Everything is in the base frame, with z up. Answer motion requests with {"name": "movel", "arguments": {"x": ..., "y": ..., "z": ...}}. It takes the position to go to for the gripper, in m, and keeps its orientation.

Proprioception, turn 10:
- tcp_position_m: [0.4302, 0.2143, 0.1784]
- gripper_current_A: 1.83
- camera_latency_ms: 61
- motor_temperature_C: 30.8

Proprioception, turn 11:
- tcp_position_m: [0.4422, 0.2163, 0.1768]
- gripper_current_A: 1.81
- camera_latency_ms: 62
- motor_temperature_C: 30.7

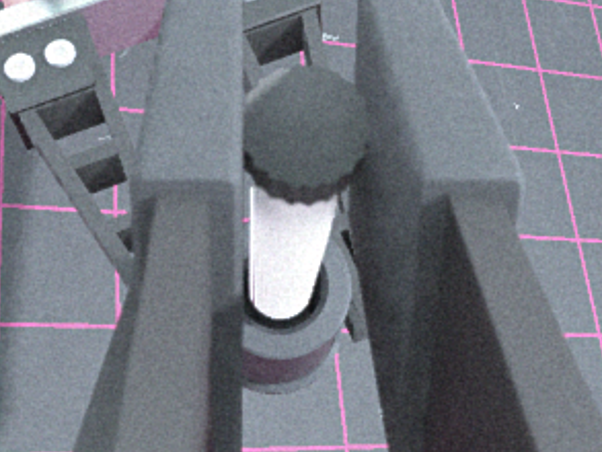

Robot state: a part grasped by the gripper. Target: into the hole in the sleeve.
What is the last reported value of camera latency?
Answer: 62 ms
